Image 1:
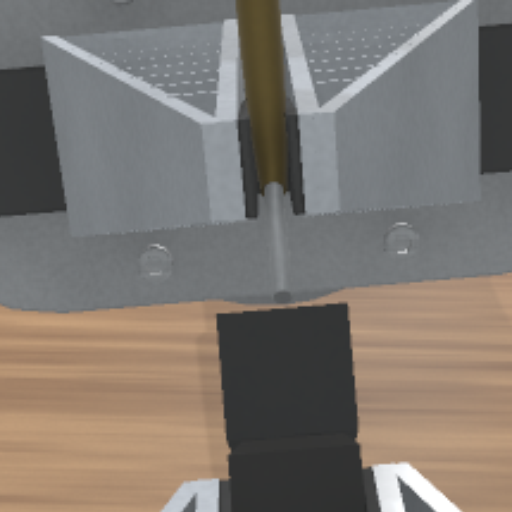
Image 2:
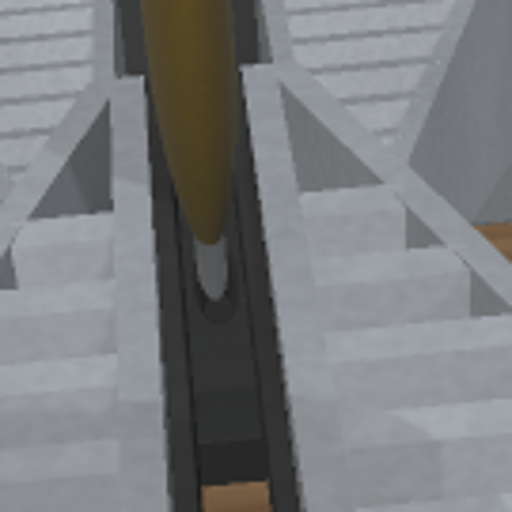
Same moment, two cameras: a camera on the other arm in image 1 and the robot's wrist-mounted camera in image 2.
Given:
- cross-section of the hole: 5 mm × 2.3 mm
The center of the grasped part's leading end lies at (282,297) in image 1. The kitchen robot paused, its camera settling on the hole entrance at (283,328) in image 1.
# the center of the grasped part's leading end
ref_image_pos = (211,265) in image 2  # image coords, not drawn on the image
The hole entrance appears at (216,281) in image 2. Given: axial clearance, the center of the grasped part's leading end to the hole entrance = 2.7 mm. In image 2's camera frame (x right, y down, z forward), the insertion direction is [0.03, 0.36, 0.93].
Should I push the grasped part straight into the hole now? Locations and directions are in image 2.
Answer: Yes. It's lined up and straight, so push it straight in.
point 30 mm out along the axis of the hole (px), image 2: (193,49)
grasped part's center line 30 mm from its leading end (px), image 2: (188,22)
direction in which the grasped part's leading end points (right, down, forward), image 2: [0.03, 0.36, 0.93]
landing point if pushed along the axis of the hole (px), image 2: (213,281)
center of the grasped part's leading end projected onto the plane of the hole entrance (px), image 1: (285,328)
